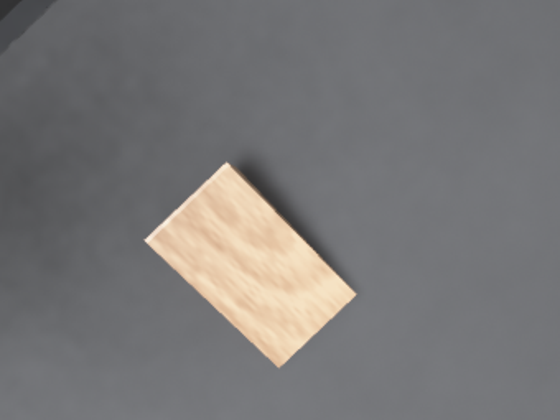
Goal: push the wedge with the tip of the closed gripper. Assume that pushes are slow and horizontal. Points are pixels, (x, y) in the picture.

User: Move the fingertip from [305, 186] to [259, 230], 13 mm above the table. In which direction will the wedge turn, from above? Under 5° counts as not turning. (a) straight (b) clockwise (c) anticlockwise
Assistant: a
